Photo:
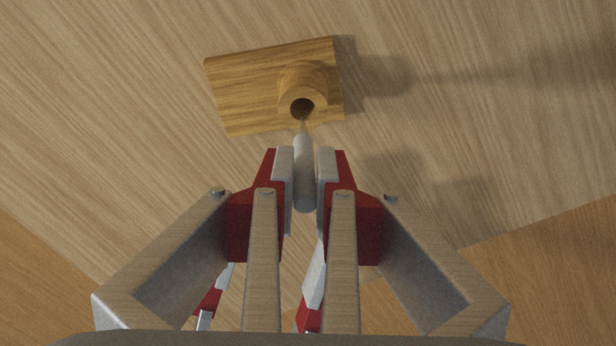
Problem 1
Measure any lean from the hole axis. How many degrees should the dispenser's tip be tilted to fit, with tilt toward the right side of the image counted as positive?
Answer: 2°

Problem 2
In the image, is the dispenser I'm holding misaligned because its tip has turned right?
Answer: No

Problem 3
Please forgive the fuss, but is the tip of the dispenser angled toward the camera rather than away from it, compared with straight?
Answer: No

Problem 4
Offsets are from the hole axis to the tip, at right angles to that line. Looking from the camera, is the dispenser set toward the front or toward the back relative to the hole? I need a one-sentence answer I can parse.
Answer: It is set toward the back.

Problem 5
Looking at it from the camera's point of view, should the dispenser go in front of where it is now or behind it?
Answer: front

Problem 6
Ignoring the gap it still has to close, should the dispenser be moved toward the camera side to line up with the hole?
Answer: Yes
